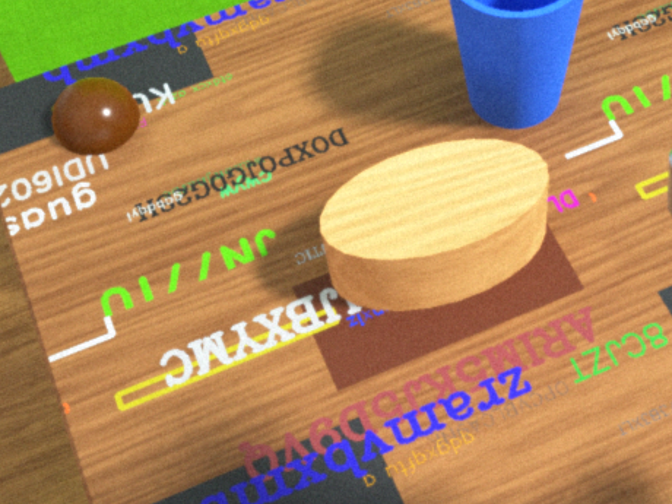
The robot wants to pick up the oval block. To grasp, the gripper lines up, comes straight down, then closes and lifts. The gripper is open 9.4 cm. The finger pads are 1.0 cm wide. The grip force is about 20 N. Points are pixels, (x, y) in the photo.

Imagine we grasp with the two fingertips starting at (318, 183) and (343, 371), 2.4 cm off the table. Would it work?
No.
